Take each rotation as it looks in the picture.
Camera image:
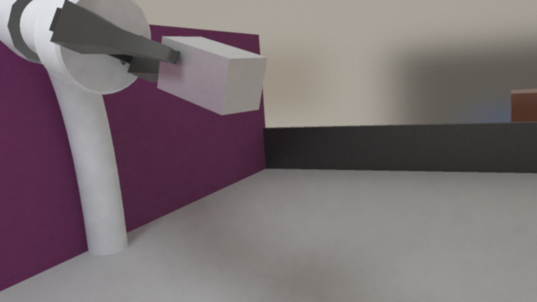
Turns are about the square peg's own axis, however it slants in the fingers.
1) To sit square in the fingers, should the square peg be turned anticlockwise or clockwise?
clockwise
